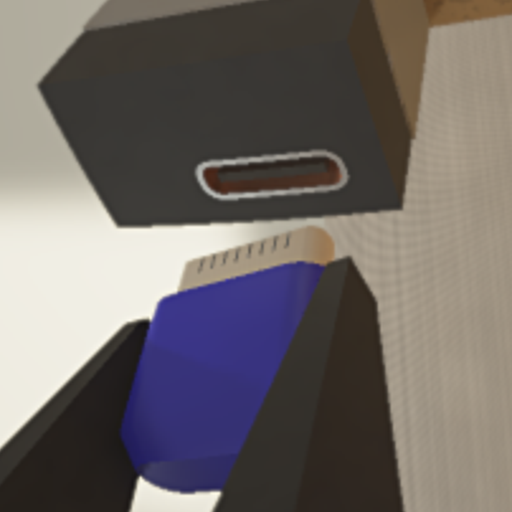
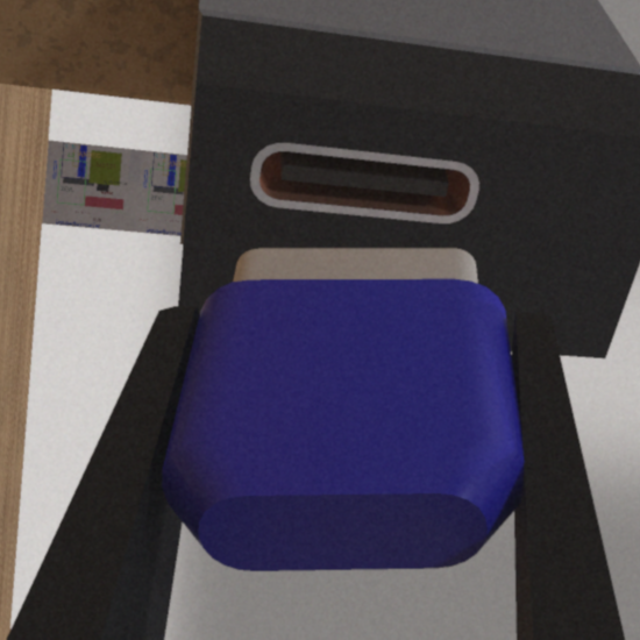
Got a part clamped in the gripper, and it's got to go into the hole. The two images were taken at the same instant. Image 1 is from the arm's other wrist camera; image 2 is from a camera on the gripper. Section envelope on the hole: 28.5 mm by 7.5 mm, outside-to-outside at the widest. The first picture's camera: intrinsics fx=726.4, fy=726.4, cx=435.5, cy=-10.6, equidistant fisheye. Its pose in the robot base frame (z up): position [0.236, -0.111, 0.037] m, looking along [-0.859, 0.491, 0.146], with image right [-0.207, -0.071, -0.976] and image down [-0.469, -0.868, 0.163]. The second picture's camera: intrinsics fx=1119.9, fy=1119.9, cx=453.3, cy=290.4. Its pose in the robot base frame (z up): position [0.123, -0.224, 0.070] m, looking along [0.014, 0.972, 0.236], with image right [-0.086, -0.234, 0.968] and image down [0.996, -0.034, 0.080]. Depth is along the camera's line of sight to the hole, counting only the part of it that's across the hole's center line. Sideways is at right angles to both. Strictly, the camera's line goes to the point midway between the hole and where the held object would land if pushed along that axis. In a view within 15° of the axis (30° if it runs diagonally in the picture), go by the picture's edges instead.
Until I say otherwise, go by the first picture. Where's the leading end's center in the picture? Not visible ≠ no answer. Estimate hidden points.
x=256, y=257
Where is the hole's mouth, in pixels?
x=269, y=176
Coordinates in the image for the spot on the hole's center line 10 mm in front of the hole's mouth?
x=256, y=212
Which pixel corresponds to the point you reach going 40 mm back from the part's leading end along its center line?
x=219, y=467
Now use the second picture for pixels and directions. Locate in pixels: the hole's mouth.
x=366, y=184
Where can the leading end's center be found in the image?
x=357, y=273
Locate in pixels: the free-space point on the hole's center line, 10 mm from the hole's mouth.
x=373, y=224
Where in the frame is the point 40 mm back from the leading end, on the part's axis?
x=344, y=523
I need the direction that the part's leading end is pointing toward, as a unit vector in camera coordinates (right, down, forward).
[-0.04, -0.58, 0.82]
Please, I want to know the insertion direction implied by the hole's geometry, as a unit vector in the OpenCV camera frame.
[-0.15, -0.59, 0.80]
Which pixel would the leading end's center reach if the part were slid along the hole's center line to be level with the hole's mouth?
x=345, y=181
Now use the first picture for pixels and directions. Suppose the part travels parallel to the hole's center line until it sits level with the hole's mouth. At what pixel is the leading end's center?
x=284, y=175
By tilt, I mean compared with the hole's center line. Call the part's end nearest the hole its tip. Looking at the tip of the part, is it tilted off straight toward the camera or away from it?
Away
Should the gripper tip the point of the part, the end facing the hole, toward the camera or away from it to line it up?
Toward the camera
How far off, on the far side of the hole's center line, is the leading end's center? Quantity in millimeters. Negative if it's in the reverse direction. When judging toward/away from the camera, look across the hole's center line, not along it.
-2
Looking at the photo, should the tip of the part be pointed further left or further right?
It should be pointed further right.
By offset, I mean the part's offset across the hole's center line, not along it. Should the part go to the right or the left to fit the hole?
It should go to the left.
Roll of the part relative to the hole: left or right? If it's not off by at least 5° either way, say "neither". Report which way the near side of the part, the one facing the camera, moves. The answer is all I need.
left
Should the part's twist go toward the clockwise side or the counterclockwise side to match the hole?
clockwise
